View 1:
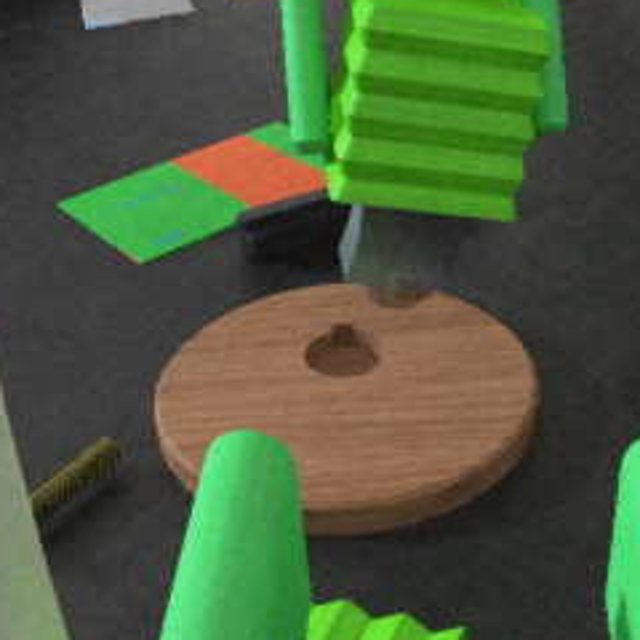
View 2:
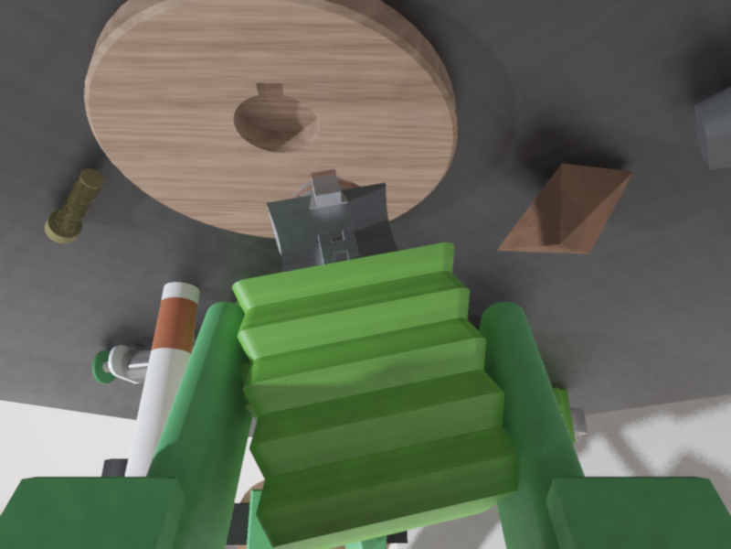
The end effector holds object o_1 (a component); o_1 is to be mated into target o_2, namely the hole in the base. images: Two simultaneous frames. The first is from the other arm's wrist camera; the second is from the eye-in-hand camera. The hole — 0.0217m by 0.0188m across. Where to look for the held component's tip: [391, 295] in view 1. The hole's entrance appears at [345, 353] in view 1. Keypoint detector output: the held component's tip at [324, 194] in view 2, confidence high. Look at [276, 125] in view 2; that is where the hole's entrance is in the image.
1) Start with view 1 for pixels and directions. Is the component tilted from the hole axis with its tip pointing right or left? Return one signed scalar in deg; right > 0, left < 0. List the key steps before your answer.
Tip at [391, 295]
50 mm back along its center line: [433, 73]
If it were straight, that would be at [382, 75]
The difference has a component of 51.4 px right
At about 5.09 px/mm, that's 51.4 / 5.09 = 10.1 mm
Its back end leans asin(10.1 / 50) = 12° that way, so its tip points left
Answer: -12

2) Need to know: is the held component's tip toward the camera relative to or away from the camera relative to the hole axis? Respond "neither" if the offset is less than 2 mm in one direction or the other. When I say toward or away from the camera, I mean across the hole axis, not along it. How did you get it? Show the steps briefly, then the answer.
View 1: tip at [391, 295], hole at [345, 353]
View 2: tip at [324, 194], hole at [276, 125]
Let g be the gap along the axis, d the offset away from view 1's camera, and s the offset to the right in view 1
s ≈ 10.9 mm
In view 1 it looks 11.5 mm out along the axis: 0.83 g + 0.55 d - 0.01 s = 11.5
In view 2 it looks 12.8 mm out along the axis: 0.76 g - 0.65 d - 0.1 s = 12.8
Solving: g = 15.9 mm, d = -2.8 mm
Answer: toward

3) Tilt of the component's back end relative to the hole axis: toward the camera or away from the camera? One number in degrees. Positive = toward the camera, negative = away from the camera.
-4
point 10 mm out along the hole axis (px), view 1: [342, 315]
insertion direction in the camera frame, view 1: [0.01, 0.82, 0.57]
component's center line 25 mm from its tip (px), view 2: [346, 297]
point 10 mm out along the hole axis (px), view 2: [273, 162]
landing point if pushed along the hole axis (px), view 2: [326, 136]
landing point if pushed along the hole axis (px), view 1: [394, 357]
